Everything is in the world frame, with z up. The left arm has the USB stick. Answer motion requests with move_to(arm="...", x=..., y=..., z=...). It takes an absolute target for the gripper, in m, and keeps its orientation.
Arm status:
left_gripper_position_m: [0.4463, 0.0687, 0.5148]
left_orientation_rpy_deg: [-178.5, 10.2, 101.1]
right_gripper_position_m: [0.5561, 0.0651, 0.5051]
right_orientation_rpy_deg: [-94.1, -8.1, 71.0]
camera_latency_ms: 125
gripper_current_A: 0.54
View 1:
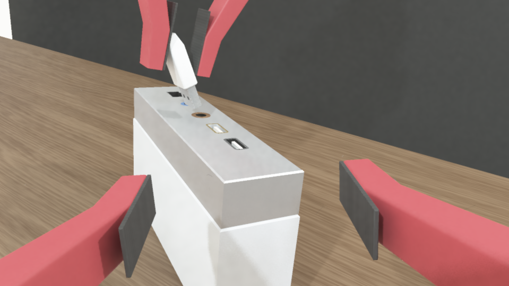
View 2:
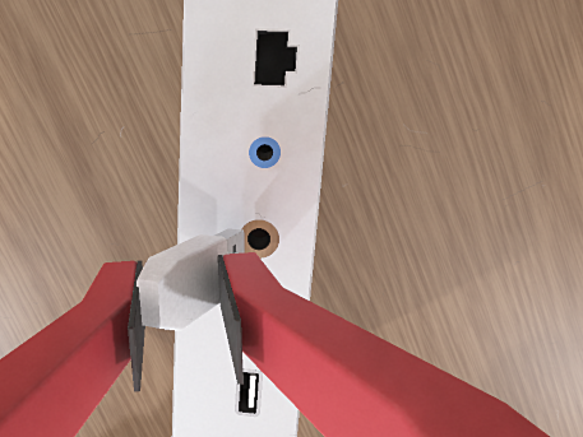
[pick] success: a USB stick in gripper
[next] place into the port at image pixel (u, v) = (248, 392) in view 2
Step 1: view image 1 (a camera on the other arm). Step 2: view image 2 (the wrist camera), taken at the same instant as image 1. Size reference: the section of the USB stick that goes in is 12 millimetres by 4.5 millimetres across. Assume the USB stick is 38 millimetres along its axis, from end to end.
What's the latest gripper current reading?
0.54 A

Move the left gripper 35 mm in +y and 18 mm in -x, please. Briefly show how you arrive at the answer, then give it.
Now at [0.4463, 0.0687, 0.5148]
Move by [-0.0180, 0.0350, 0.0000]
x: 0.4463 - 0.0180 = 0.4283
y: 0.0687 + 0.0350 = 0.1037
z: 0.5148 + 0.0000 = 0.5148
Answer: move_to(arm="left", x=0.4283, y=0.1037, z=0.5148)

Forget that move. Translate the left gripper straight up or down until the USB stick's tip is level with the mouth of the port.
move_to(arm="left", x=0.4463, y=0.0687, z=0.5083)
